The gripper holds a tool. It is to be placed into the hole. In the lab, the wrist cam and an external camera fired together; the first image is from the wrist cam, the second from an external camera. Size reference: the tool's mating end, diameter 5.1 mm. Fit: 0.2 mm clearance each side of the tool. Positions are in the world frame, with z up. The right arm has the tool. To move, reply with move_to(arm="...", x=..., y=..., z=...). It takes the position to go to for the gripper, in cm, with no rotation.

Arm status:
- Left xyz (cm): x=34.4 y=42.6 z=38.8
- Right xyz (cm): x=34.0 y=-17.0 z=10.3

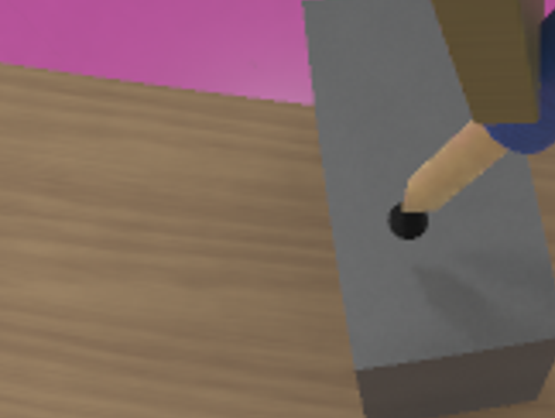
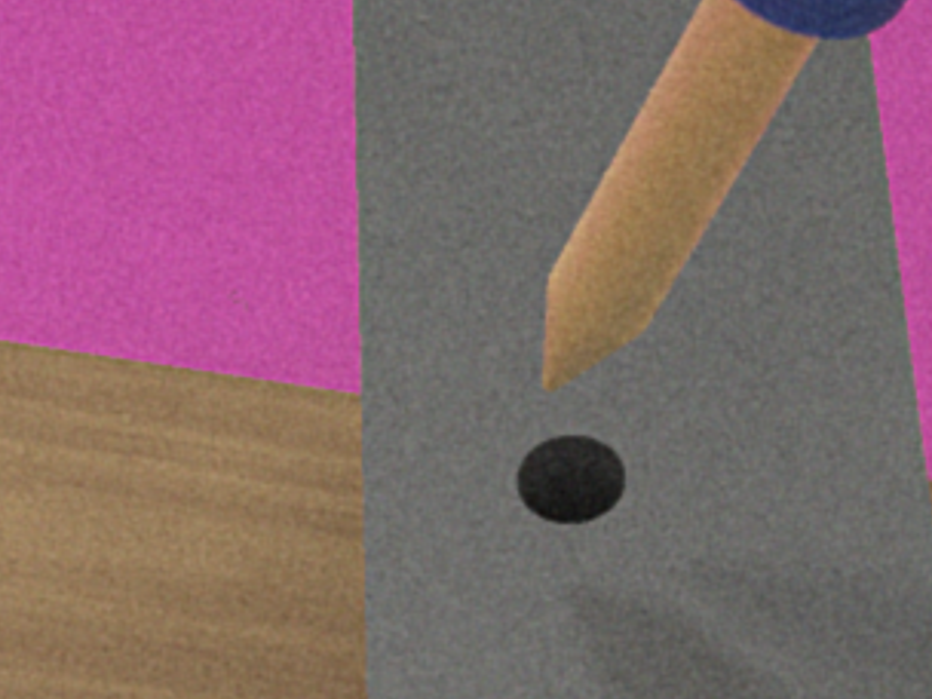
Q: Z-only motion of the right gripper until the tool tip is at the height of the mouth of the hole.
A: move_to(arm="right", x=34.0, y=-17.0, z=9.2)
